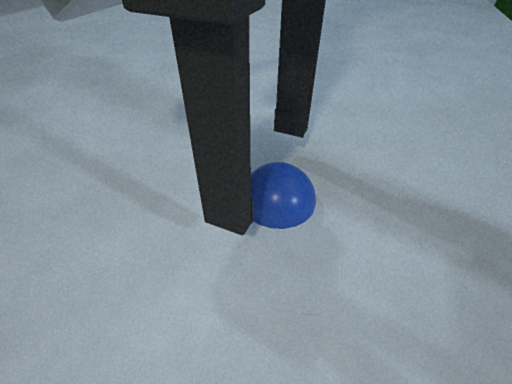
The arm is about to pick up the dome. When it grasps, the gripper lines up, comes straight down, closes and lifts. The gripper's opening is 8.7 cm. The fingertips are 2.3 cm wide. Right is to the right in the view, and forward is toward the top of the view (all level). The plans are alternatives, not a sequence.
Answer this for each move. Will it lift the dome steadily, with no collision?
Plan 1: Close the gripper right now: No.
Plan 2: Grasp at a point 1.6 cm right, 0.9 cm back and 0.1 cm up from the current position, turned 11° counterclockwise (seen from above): No.
